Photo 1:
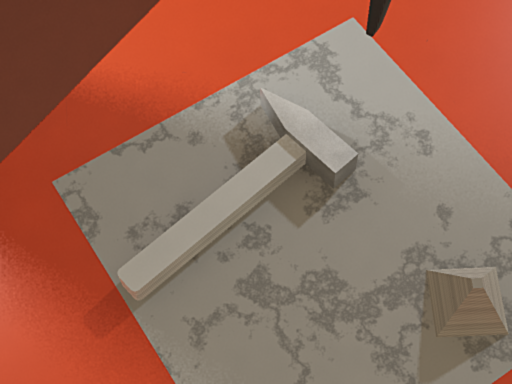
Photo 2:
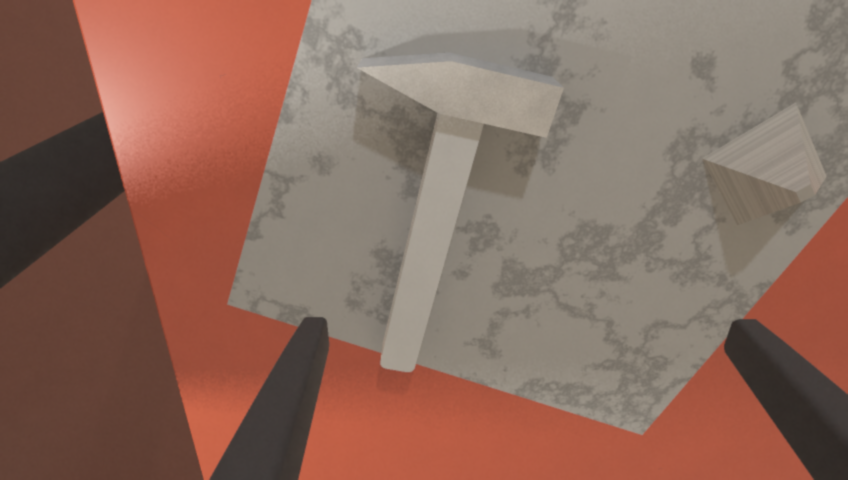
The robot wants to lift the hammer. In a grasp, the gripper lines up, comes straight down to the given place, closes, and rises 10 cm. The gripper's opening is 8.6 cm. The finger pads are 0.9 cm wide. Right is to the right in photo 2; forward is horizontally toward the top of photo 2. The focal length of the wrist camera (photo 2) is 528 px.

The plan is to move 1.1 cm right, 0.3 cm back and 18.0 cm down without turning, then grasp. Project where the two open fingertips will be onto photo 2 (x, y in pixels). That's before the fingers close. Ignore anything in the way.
(408, 118) and (574, 119)

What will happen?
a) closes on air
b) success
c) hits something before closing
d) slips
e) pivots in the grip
b

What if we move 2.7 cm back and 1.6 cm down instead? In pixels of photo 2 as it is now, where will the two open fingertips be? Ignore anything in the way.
(347, 372) and (669, 374)

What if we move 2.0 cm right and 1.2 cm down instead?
(422, 301) and (788, 303)

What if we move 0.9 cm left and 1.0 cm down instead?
(297, 305) and (668, 307)
